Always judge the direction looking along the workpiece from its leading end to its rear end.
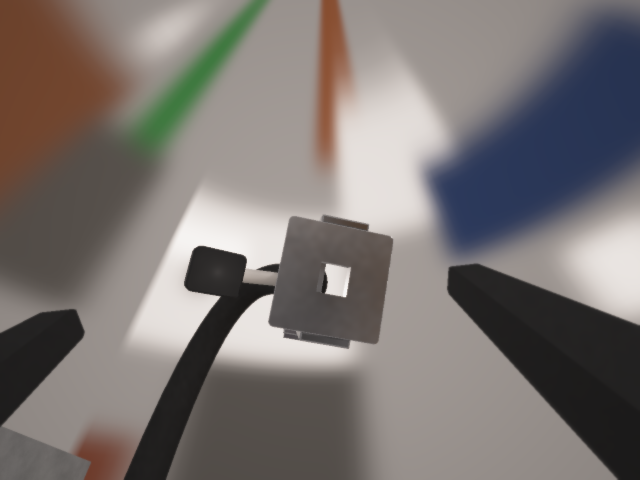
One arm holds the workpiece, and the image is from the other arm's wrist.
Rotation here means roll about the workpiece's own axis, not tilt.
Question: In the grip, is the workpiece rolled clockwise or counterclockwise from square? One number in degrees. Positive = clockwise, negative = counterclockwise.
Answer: 0
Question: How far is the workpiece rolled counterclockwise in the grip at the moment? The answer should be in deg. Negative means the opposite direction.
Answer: 0
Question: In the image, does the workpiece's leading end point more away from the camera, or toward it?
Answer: Toward
